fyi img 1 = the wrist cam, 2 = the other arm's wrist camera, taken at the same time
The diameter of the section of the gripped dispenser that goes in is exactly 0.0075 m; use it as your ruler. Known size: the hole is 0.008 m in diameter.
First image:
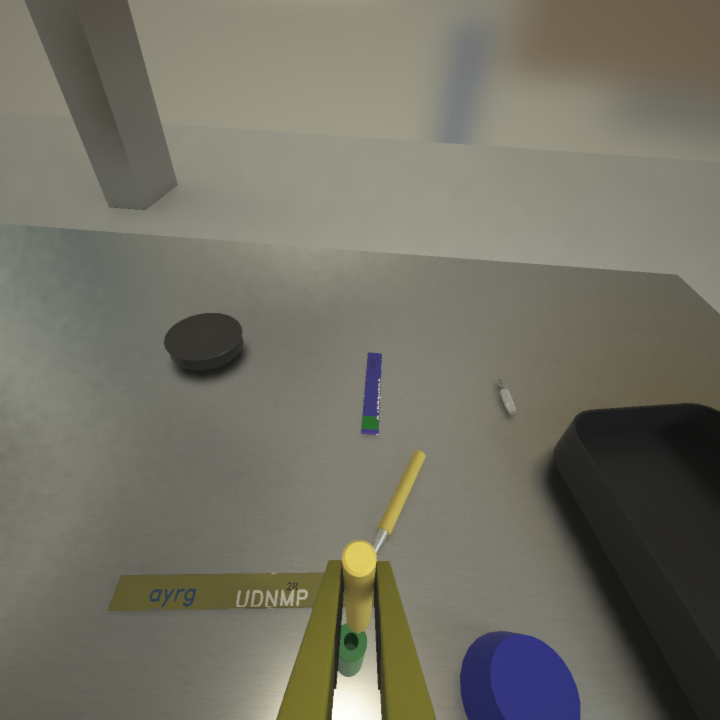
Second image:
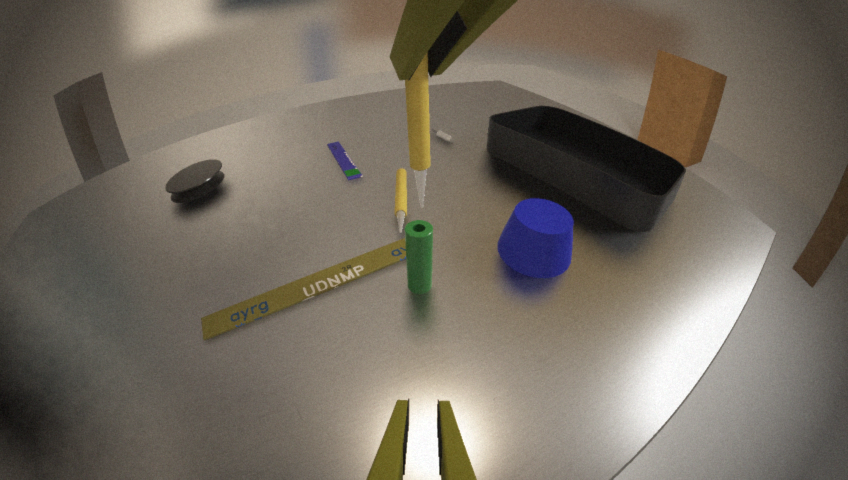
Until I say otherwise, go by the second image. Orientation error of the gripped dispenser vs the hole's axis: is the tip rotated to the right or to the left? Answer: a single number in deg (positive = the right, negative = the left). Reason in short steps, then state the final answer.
Tip at (421, 207)
50 mm back along its center line: (418, 128)
If it were straight, that would be at (421, 127)
The difference has a component of 2.8 px to the left
At about 1.94 px/mm, that's 2.8 / 1.94 = 1.4 mm
Its top leans asin(1.4 / 50) = 2° that way, so its tip points to the right
=> 2

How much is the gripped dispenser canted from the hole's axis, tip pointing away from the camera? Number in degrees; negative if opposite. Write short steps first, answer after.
If it were straight, the gripped dispenser would be seen about 56° from end-on
It's seen about 55° from end-on
Its top leans 56 - 55 = 1° nearer to the camera, so its tip points further from the camera
=> 1

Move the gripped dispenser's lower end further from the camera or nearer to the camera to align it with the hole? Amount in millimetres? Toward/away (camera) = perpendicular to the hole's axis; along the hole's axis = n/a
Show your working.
Tip at (421, 207), hole at (418, 228)
Gap along the axis ≈ 13.3 mm
Pushed straight in, it lands at (422, 224)
Its miss has a component of 3.0 px further from the camera
Scale that way ≈ 0.98 px/mm
Offset = 3.0 / 0.98 = 3.1 mm
=> 3.1 mm nearer
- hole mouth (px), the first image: (351, 641)
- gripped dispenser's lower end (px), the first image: (358, 631)
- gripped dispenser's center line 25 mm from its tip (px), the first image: (358, 619)
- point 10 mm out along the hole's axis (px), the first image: (351, 637)
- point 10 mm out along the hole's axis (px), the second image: (418, 214)
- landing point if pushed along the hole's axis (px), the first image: (357, 637)
